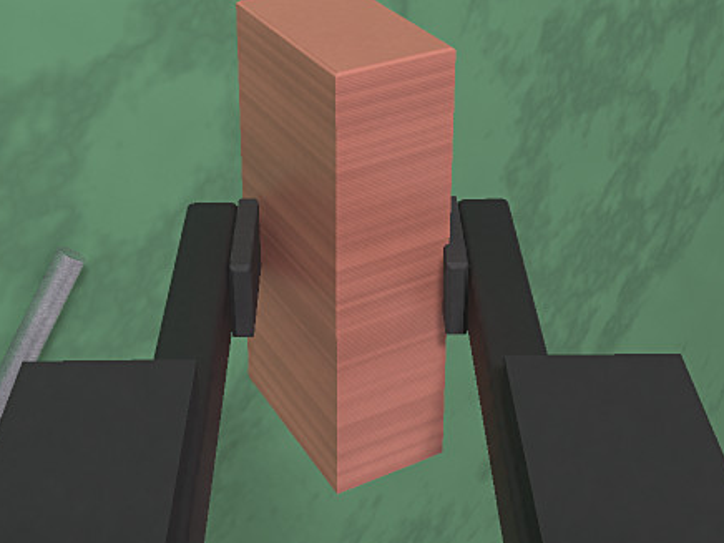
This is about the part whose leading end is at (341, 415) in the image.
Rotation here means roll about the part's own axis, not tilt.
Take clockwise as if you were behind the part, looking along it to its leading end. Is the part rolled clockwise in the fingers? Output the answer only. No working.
no

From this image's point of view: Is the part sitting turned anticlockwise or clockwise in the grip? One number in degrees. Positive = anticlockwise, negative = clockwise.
29

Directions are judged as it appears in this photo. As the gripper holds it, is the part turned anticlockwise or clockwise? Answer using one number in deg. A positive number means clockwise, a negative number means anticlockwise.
-29

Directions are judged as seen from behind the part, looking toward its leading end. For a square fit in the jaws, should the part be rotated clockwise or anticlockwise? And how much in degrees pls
29° clockwise
